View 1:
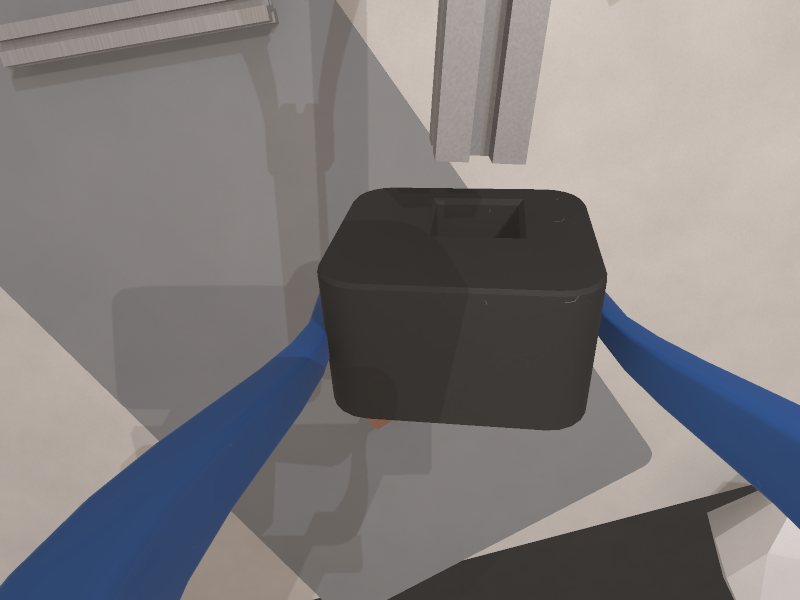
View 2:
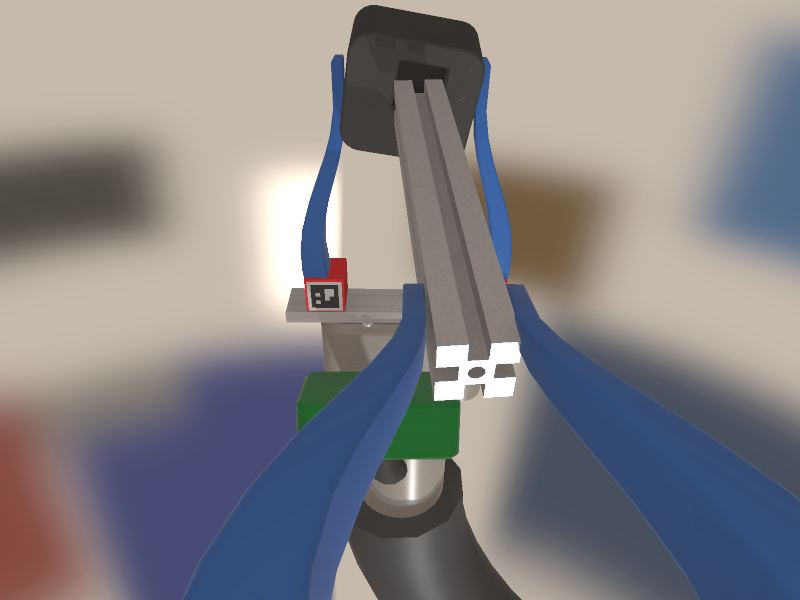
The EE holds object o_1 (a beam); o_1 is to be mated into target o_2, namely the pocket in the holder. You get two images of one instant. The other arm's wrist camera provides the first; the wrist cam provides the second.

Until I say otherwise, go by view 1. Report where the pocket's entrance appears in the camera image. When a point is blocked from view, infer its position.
(476, 216)

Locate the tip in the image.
(474, 150)

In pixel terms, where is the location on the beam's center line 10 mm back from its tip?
(481, 90)

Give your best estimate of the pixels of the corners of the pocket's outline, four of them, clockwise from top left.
(437, 199), (518, 200), (521, 236), (428, 233)

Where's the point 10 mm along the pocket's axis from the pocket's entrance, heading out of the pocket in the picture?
(477, 163)

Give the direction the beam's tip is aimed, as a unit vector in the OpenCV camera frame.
[-0.05, 0.86, 0.51]

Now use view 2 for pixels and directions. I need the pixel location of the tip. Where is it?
(417, 103)

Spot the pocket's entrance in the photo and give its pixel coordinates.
(418, 88)

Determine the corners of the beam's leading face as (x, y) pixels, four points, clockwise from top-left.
(394, 80), (442, 79), (440, 124), (394, 126)

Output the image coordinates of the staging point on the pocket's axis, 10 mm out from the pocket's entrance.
(419, 102)

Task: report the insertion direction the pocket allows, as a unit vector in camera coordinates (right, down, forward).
[0.01, -0.70, 0.71]

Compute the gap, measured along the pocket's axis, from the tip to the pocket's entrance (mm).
12

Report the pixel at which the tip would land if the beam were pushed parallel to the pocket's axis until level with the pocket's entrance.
(417, 86)

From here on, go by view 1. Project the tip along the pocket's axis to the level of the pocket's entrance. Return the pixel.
(473, 215)

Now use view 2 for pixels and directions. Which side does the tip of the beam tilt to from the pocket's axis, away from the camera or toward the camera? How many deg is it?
1.2° away

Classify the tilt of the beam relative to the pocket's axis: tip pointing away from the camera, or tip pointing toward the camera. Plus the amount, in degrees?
1.2° away

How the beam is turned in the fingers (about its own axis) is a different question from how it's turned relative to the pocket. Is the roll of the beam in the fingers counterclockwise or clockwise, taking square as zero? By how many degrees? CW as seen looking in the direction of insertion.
0.1° counterclockwise

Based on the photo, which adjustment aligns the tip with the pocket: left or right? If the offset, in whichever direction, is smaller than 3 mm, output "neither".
neither

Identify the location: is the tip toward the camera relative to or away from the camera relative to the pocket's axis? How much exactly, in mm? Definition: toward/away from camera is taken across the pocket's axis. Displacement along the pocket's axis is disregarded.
1 mm toward

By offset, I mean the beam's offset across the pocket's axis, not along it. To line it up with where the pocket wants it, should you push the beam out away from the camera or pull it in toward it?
Push out

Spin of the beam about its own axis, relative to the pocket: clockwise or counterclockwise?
Counterclockwise

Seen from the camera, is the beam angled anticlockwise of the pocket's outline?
Yes

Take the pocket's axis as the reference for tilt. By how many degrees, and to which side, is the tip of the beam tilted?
5.1° to the left

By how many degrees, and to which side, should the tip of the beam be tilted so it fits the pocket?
5.1° to the right

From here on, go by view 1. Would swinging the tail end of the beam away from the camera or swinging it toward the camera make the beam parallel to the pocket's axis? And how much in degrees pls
2.1° toward

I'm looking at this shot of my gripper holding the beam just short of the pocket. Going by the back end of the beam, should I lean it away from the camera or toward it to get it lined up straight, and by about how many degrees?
Toward the camera, 2.1°
